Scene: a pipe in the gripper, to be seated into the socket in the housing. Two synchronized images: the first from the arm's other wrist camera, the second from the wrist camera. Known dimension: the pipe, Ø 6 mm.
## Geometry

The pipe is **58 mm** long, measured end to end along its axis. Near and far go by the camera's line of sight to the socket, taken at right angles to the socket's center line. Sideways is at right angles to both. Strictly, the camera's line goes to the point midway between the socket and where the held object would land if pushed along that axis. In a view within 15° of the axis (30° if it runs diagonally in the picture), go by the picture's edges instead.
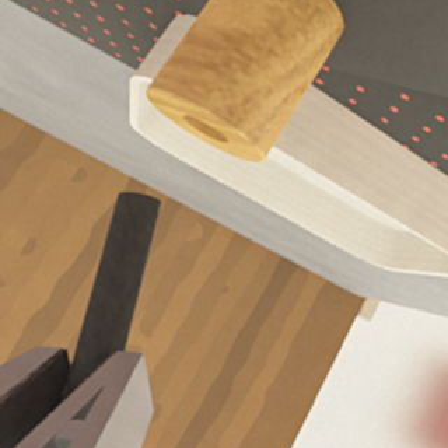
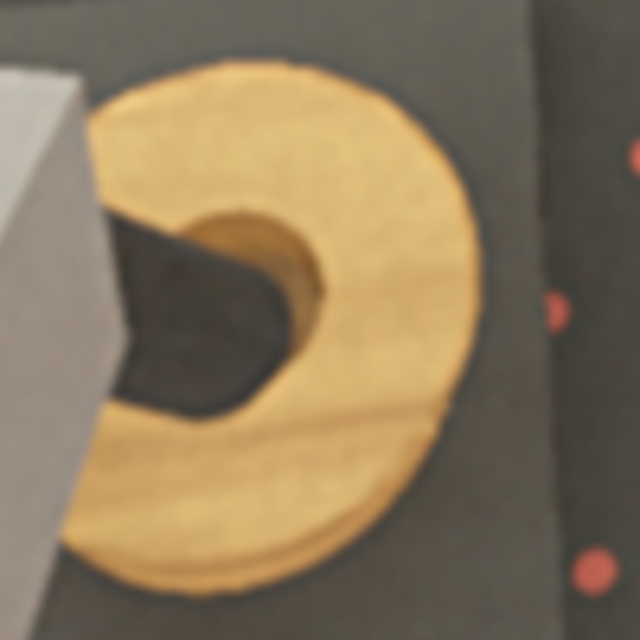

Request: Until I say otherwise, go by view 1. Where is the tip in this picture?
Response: [140, 198]
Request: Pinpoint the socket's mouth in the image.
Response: [205, 129]
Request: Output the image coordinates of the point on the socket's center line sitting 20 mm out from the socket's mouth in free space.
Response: [137, 234]
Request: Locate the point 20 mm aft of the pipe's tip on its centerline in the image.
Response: [105, 330]
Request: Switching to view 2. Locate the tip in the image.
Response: [215, 342]
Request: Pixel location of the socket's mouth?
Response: [225, 304]
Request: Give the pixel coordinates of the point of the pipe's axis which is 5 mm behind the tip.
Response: [161, 323]
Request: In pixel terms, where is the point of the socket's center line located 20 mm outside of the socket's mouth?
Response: [210, 236]
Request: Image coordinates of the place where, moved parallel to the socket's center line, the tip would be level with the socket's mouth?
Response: [226, 382]
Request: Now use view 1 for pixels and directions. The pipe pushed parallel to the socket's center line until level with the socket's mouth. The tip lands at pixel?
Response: [193, 118]
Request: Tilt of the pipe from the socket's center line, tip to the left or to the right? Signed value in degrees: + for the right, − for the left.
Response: -17
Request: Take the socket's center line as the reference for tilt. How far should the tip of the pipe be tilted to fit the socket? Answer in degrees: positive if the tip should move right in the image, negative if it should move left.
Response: +17°
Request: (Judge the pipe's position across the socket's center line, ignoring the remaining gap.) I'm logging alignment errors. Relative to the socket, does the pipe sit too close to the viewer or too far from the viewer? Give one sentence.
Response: It sits too close to the viewer.
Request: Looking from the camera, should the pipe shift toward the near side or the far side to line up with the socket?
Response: Far side
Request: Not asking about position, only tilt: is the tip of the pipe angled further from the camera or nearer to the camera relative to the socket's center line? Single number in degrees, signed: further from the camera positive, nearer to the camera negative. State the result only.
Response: +12
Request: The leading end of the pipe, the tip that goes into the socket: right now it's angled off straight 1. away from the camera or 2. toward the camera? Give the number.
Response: 1
